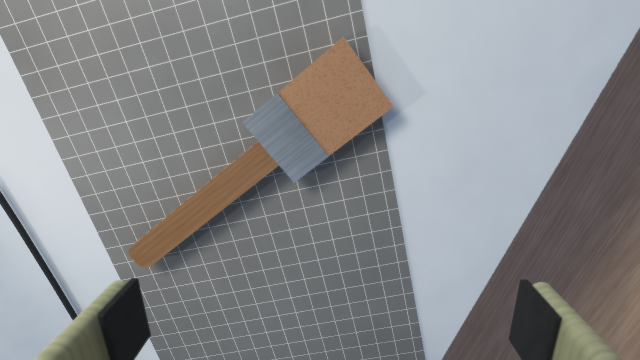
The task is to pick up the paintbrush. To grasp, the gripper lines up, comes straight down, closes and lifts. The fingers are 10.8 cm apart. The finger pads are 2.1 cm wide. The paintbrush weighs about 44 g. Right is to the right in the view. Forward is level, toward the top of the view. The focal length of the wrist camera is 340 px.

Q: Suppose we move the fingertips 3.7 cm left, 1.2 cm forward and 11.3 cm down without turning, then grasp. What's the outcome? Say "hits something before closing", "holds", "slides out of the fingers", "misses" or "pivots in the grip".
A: holds

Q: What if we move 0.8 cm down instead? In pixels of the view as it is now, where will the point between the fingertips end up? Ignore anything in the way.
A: [325, 291]

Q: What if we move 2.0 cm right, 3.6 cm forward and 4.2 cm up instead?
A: [463, 304]
